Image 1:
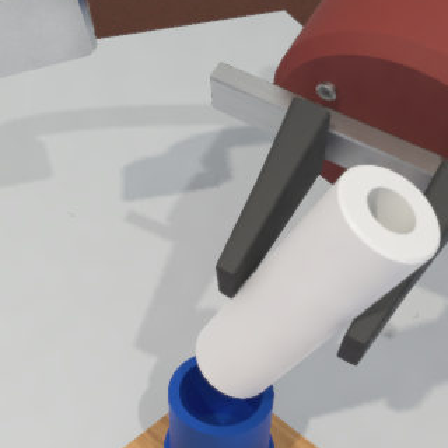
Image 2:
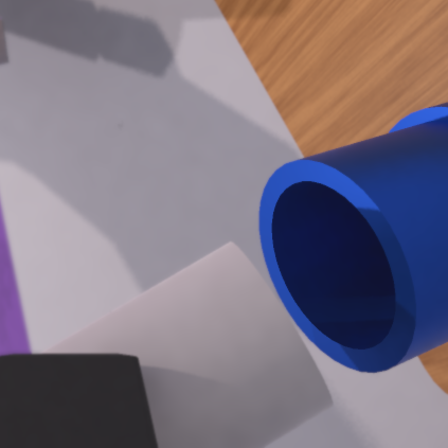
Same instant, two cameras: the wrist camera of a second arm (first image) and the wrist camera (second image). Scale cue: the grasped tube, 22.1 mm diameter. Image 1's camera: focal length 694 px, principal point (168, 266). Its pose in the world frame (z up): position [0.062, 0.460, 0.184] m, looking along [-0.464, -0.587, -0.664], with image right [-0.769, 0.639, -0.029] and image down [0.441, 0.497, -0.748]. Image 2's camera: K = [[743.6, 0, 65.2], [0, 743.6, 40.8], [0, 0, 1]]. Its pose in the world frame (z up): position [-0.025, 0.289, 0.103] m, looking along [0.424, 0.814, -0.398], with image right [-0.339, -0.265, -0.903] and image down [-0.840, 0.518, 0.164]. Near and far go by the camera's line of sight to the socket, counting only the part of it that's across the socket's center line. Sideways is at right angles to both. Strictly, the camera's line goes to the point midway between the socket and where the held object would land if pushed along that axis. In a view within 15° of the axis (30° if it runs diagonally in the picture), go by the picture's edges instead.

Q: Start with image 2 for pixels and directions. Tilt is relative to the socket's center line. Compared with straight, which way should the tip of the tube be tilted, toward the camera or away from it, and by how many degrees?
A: Away from the camera, 25.8°
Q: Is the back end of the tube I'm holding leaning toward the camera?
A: No.
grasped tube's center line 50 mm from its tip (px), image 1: (341, 257)
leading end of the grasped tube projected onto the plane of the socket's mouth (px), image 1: (233, 383)
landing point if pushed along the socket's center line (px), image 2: (341, 295)
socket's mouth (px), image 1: (220, 391)
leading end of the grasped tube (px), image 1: (234, 357)
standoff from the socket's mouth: 10.7 mm
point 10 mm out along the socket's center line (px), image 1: (221, 366)
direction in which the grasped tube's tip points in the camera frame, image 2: [0.87, -0.49, 0.06]
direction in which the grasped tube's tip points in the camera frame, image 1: [-0.36, 0.51, 0.78]
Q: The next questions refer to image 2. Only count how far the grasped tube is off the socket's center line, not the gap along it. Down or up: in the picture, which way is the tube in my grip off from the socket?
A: down
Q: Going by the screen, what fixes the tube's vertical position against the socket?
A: Bring it higher
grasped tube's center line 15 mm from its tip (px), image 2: (175, 381)
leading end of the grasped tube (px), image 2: (277, 320)
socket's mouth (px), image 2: (327, 263)
